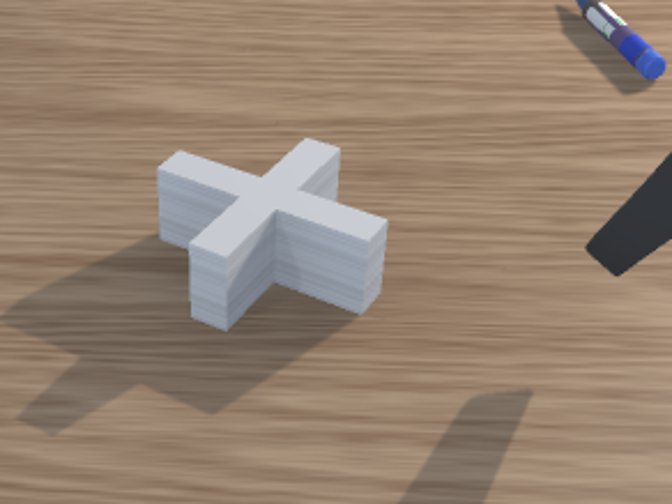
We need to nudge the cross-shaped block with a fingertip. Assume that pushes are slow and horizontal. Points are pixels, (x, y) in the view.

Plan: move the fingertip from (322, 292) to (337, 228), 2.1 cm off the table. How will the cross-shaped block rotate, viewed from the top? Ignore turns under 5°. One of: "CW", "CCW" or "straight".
CCW
